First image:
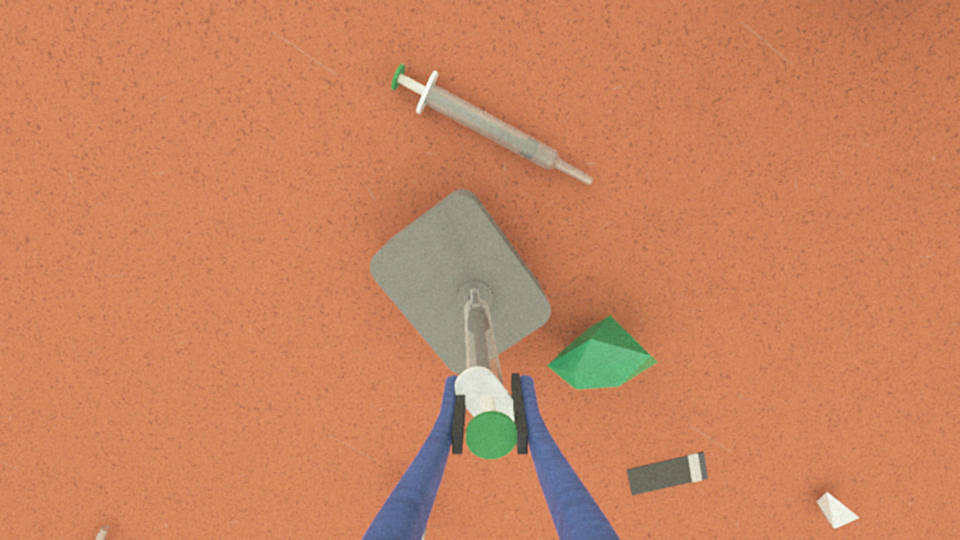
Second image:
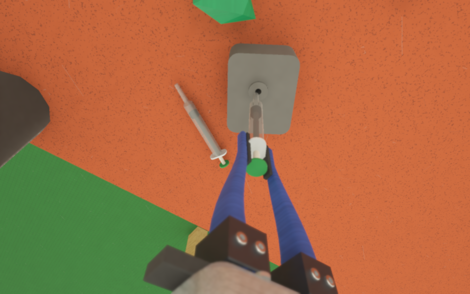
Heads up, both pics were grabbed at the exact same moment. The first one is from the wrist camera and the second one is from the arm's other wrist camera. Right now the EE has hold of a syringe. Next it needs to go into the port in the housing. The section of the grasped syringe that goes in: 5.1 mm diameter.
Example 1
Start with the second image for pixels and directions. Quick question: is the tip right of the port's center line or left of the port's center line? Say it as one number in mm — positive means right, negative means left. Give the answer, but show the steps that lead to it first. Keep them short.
Tip at (255, 94), port at (258, 91)
Gap along the axis ≈ 0.2 mm
Pushed straight in, it lands at (255, 94)
Its miss has a component of 2.6 px left
Scale that way ≈ 1.15 px/mm
Offset = 2.6 / 1.15 = 2.3 mm
=> -2.3
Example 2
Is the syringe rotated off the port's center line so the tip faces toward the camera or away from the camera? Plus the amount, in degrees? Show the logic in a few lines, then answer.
If it were straight, the syringe would be seen about 24° from end-on
It's seen about 22° from end-on
Its tail end leans 24 - 22 = 2° toward the camera, so its tip points away from the camera
=> away, 2 degrees
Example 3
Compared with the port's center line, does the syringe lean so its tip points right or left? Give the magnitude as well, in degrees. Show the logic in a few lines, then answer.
Tip at (255, 94)
50 mm back along its center line: (256, 121)
If it were straight, that would be at (258, 122)
The difference has a component of 2.0 px left
At about 1.38 px/mm, that's 2.0 / 1.38 = 1.4 mm
Its tail end leans asin(1.4 / 50) = 2° that way, so its tip points right
=> right, 2 degrees
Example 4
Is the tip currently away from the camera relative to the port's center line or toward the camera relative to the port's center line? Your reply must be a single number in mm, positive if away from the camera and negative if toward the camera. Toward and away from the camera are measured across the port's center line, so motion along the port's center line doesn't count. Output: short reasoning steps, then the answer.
The second image: tip at (255, 94), port at (258, 91)
The first image: tip at (474, 291), port at (474, 298)
Let g be the gap along the axis, d the offset away from the second image's camera, and s the offset to the right in the second image
s ≈ -2.3 mm
In the second image it looks 2.3 mm out along the axis: 0.39 g + 0.92 d + 0.01 s = 2.3
In the first image it looks -3.1 mm out along the axis: 0.33 g - 0.66 d + 0.67 s = -3.1
Solving: g = 0.2 mm, d = 2.5 mm
=> 2.5
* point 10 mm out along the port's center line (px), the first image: (474, 305)
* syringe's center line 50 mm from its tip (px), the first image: (479, 336)
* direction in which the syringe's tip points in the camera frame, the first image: [-0.05, -0.27, 0.96]
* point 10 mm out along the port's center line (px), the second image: (258, 96)
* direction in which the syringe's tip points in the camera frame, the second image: [0.05, -0.54, 0.84]
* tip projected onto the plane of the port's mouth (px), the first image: (474, 291)
